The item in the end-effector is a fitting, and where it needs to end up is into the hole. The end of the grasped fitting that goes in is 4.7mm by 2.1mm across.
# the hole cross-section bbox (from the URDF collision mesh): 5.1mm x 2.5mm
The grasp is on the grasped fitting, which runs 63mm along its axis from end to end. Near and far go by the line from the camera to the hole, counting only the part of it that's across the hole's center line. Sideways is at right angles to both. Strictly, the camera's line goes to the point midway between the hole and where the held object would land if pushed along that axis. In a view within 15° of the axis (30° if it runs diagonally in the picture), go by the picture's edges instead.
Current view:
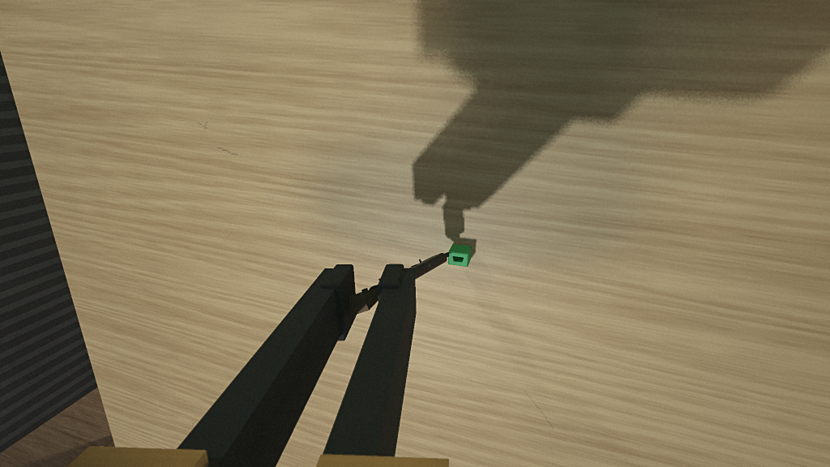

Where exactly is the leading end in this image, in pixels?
(445, 255)
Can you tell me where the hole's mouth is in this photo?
(458, 259)
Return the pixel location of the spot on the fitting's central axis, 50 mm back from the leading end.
(380, 290)
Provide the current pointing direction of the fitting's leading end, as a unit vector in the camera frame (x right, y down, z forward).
[0.53, -0.21, 0.82]
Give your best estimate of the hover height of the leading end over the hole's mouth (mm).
1 mm
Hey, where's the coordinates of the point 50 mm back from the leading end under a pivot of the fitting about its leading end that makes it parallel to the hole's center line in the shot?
(415, 310)
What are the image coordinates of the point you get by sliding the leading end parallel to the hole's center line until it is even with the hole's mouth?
(446, 254)
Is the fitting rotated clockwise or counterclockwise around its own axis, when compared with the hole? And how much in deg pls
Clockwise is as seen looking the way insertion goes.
counterclockwise, 30°
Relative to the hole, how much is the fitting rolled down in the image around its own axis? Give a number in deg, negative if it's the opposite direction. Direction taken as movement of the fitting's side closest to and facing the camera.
-30
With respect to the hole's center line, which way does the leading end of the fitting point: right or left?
right
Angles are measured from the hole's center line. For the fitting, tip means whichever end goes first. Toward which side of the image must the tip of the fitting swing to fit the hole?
Left
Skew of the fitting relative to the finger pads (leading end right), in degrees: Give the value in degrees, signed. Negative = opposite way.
28
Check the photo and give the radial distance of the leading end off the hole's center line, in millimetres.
6 mm
